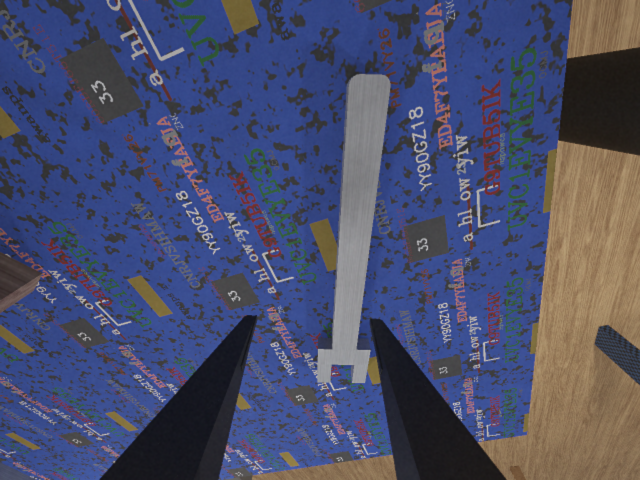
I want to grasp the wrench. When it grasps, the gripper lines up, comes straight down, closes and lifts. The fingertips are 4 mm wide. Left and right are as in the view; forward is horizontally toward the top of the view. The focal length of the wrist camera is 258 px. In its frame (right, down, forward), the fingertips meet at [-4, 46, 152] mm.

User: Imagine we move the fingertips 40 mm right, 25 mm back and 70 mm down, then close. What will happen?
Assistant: It's held firmly, and lifts cleanly.
